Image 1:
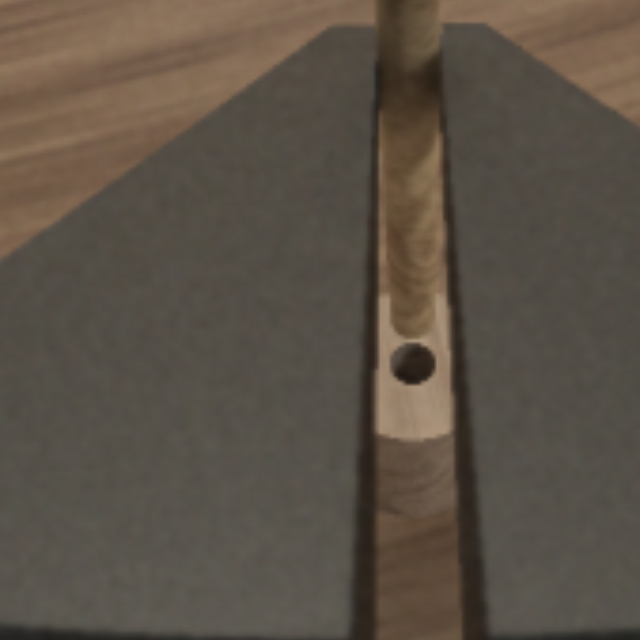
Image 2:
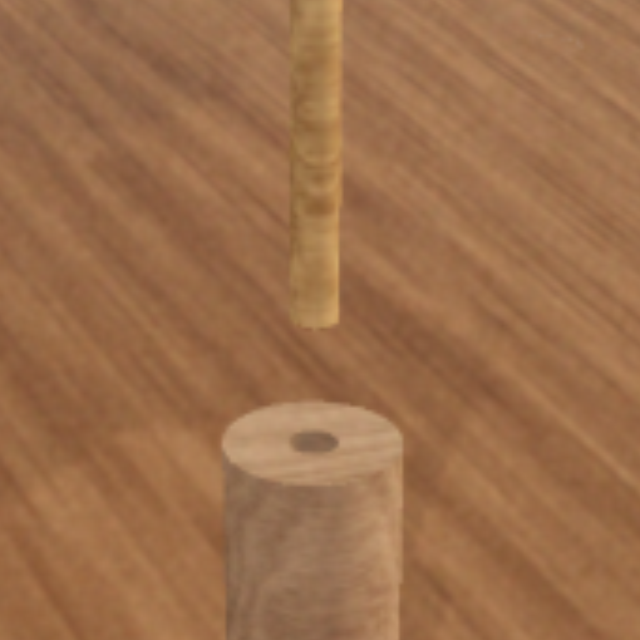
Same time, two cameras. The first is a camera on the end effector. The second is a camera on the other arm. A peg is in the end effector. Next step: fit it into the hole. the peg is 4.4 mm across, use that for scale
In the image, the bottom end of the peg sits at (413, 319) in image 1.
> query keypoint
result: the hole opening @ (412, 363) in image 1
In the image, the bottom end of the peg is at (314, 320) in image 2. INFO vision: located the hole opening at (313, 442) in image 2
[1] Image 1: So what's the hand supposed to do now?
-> It's lined up and straight, so guide it straight in.
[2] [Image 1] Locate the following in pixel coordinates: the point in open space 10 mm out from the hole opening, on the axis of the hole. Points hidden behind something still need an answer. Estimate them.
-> (412, 329)
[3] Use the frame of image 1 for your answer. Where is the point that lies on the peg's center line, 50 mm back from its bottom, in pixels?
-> (408, 58)
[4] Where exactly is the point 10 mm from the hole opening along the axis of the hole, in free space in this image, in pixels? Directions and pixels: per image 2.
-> (313, 346)
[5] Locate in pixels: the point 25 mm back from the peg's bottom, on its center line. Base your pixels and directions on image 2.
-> (315, 57)
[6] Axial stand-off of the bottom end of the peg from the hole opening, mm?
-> 12.6 mm
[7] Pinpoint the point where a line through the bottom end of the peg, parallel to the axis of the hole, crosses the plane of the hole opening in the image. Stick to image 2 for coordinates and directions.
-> (313, 442)
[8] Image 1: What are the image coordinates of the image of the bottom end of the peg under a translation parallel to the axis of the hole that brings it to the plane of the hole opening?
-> (413, 363)
